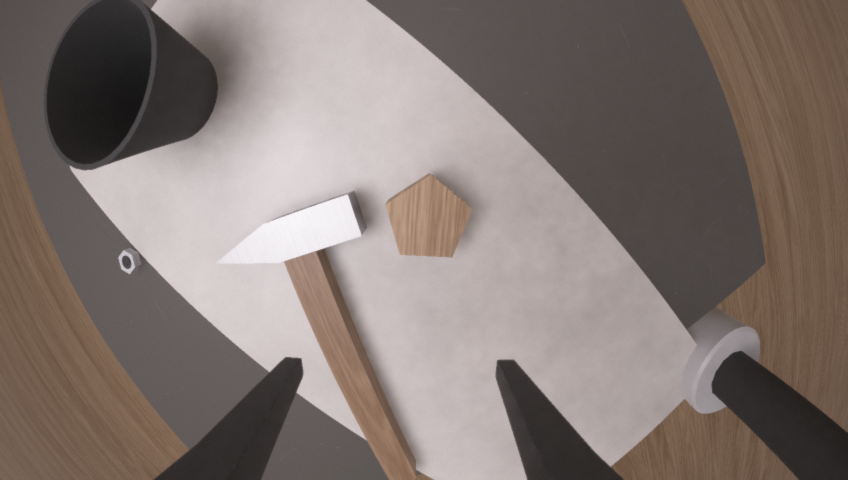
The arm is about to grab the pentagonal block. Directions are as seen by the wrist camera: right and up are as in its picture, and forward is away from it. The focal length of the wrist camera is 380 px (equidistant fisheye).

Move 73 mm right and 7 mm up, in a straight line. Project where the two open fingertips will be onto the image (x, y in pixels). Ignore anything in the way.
[513, 349] and [670, 334]

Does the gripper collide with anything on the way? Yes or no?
No
